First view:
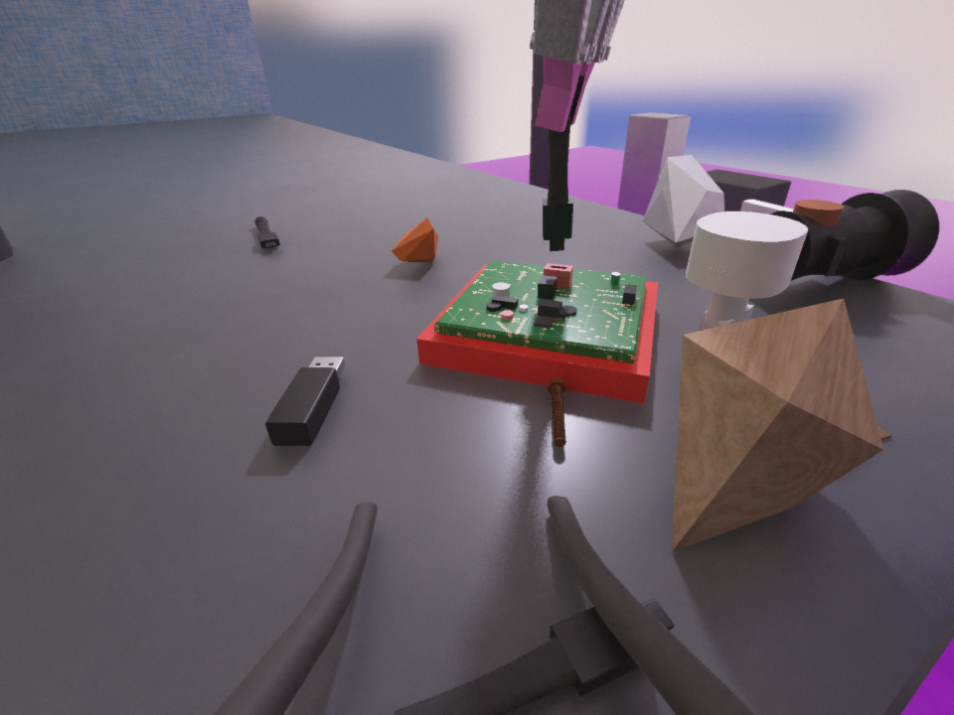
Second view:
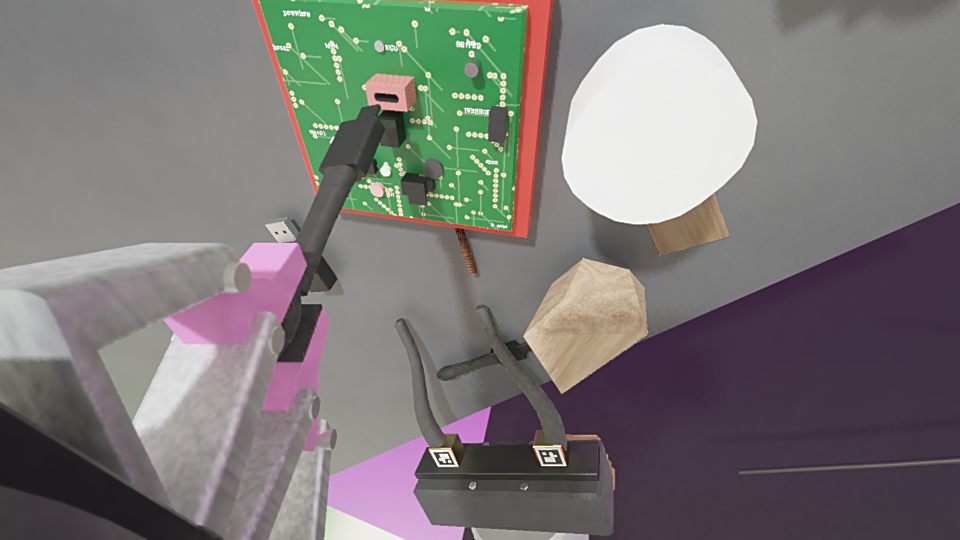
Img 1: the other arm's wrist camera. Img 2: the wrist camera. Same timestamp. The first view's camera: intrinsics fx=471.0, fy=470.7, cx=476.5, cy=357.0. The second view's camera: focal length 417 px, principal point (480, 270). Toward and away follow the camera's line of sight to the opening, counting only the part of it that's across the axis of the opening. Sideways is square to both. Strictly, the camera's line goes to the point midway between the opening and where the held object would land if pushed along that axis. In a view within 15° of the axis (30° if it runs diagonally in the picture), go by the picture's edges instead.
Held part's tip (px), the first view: (556, 250)
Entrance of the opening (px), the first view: (558, 267)
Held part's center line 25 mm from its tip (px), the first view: (557, 200)
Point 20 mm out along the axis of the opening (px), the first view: (561, 224)
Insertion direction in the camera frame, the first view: [0.03, 0.85, 0.53]
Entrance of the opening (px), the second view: (386, 97)
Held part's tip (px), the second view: (371, 107)
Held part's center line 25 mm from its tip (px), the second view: (341, 173)
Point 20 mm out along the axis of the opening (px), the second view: (358, 127)
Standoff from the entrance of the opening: 8.0 mm
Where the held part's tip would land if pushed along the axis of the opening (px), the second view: (382, 96)
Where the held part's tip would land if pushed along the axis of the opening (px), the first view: (555, 266)

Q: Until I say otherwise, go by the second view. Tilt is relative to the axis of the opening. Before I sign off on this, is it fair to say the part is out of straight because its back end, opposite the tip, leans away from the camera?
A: Yes

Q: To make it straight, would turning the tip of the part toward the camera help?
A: No

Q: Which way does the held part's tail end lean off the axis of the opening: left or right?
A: Right

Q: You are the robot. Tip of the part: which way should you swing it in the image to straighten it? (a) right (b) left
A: a

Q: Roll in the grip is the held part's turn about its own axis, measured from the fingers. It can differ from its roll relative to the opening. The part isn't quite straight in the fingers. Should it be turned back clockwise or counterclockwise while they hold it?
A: It should be turned back clockwise, 17 degrees.

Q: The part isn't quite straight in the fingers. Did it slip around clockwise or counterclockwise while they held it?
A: It slipped around counterclockwise, 17 degrees.

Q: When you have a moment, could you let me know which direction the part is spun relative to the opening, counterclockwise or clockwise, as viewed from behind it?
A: Counterclockwise

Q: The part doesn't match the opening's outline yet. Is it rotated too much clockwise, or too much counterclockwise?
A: It's rotated too much counterclockwise.

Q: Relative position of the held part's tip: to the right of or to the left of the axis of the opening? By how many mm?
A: 1.0 mm left

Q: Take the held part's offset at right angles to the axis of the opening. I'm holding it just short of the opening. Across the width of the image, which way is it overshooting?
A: To the left.

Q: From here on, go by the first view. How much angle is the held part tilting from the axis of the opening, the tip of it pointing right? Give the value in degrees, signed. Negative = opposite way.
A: 2

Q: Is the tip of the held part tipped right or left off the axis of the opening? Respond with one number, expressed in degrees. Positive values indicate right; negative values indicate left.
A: 2
